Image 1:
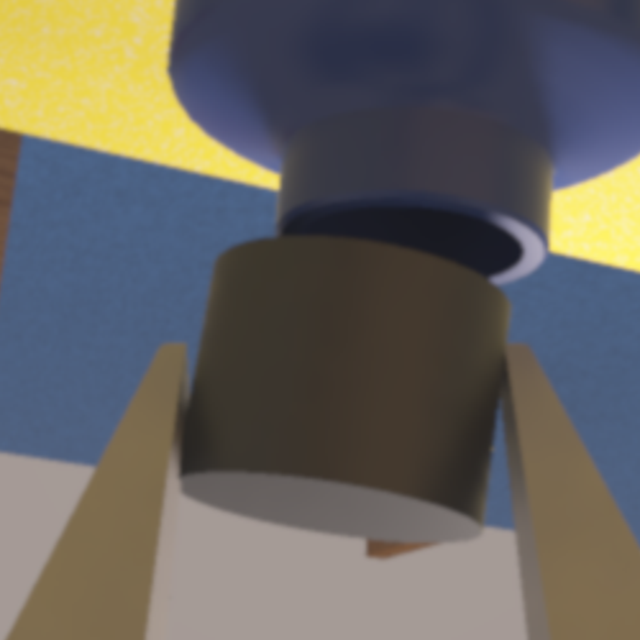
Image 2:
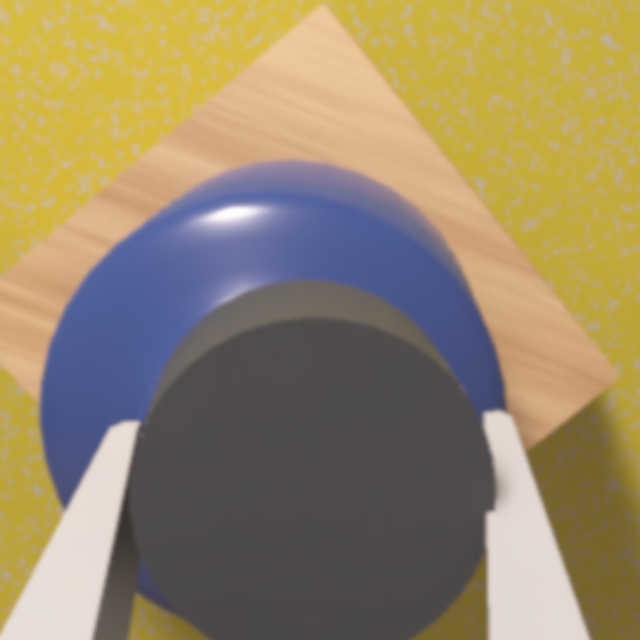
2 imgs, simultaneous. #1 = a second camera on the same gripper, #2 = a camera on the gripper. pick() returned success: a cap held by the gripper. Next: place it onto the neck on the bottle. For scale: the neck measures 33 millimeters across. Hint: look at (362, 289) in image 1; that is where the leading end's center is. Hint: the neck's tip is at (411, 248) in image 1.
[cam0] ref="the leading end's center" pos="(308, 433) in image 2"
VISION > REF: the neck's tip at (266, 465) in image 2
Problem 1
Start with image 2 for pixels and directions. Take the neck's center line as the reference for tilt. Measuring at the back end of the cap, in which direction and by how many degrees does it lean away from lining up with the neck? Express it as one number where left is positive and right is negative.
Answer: -4°
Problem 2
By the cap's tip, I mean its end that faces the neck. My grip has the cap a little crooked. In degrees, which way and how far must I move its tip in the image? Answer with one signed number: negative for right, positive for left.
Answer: -4°
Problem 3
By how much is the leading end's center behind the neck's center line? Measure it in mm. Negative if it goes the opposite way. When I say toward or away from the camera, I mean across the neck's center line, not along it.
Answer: -6.2
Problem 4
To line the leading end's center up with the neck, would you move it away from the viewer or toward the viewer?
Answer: away
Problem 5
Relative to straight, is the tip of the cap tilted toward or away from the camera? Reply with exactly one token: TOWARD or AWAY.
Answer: AWAY
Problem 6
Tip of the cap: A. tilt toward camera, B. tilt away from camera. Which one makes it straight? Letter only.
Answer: A
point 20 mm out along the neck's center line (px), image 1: (400, 409)
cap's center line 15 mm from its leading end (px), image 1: (343, 407)
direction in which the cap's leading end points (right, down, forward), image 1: [0.15, -0.95, 0.27]
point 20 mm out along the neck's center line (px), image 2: (253, 517)
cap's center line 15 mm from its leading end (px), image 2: (312, 465)
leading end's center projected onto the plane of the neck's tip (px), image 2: (309, 424)
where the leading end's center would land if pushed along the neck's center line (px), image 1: (364, 258)
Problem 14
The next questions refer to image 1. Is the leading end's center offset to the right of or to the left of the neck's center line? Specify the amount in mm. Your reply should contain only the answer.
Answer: 5.6 mm left
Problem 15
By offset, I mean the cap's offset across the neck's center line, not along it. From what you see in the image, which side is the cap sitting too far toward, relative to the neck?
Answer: The left
